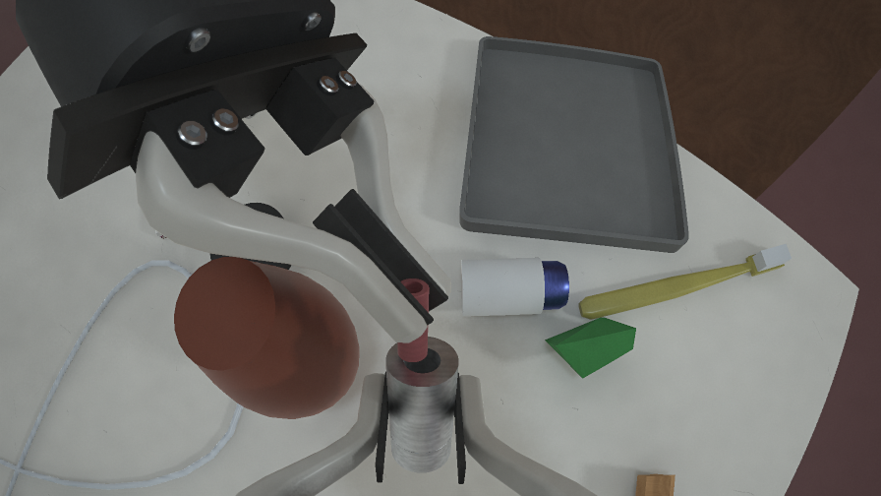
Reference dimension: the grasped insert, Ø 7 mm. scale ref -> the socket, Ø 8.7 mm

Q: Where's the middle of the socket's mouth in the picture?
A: (422, 360)
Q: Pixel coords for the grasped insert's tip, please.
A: (412, 351)
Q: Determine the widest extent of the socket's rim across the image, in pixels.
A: 37
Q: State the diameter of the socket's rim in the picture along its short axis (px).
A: 26
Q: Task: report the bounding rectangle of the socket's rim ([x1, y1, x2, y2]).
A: [403, 347, 440, 373]
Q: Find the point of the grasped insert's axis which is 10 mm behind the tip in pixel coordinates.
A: (412, 319)
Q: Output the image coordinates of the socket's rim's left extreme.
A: (403, 359)
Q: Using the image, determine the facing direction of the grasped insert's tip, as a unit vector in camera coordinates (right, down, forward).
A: [-0.03, 0.87, 0.50]
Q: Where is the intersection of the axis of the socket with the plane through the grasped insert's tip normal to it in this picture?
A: (422, 357)
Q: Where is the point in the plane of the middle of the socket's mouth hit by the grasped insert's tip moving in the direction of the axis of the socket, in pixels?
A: (412, 354)
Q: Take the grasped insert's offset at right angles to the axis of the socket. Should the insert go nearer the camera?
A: Yes
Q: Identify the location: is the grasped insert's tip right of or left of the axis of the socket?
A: left
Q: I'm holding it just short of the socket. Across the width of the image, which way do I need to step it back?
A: To the right.
